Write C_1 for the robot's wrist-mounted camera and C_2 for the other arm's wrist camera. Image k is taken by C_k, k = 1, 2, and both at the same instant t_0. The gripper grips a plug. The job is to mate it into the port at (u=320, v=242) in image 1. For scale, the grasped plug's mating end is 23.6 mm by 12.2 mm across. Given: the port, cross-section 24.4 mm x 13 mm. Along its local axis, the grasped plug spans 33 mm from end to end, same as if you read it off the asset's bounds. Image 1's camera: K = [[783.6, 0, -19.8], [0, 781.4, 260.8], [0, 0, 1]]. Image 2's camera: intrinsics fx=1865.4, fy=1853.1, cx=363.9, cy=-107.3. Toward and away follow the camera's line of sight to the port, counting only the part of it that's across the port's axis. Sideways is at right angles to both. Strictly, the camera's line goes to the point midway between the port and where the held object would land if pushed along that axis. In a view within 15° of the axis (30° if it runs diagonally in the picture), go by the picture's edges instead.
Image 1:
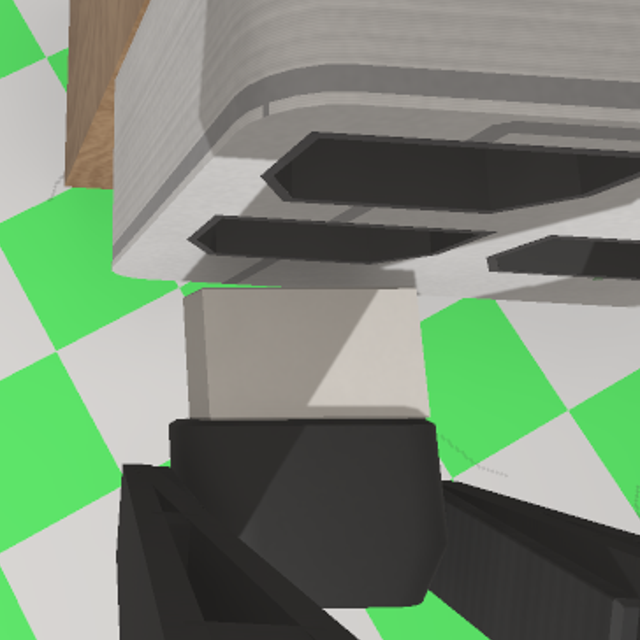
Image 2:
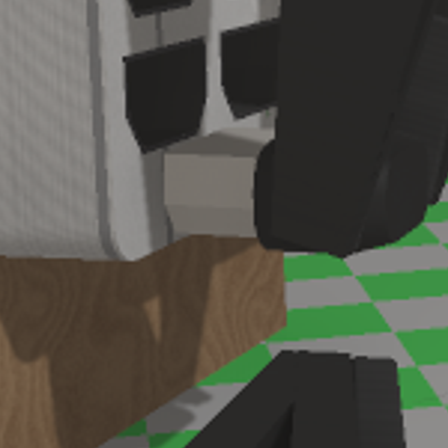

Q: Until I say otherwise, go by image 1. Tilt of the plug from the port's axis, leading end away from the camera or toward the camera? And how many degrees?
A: Toward, 3°

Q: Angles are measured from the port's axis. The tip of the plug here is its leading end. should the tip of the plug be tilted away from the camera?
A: yes

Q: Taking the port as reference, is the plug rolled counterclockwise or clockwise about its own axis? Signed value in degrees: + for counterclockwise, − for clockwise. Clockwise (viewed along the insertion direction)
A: 0

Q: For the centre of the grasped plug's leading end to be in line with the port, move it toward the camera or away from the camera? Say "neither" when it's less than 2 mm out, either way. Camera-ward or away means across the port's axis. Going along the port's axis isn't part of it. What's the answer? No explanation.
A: Toward

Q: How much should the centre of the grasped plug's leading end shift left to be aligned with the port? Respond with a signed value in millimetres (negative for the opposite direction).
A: -4

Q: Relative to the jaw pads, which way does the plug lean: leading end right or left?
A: Left

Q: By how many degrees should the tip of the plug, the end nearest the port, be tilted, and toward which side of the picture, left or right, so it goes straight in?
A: 2° to the right

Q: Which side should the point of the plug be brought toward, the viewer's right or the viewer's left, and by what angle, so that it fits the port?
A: The viewer's right, 2°

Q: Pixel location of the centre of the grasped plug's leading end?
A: (286, 294)

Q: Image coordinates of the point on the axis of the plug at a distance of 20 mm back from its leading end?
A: (300, 471)

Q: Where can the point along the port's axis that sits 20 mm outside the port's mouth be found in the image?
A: (329, 445)

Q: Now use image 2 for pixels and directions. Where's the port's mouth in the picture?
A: (168, 95)

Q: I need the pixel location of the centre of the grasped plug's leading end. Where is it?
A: (195, 180)

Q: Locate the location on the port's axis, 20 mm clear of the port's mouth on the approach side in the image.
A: (292, 95)

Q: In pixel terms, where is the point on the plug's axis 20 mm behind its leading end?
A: (322, 186)

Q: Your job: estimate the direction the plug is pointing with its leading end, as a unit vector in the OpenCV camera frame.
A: [-0.95, 0.00, 0.31]

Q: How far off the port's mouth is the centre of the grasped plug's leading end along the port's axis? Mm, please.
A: 3 mm

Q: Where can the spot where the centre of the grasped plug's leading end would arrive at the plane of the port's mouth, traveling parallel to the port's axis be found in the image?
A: (178, 179)

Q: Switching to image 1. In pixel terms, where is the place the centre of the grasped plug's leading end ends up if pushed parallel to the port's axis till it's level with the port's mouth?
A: (285, 271)

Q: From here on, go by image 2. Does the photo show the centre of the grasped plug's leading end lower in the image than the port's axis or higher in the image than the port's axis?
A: Lower

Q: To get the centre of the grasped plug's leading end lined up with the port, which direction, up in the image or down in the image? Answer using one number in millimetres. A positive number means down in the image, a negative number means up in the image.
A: -13

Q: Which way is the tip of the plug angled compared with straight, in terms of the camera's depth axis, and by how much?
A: Toward the camera, 4°

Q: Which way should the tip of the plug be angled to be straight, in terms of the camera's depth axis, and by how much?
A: Away from the camera, 4°
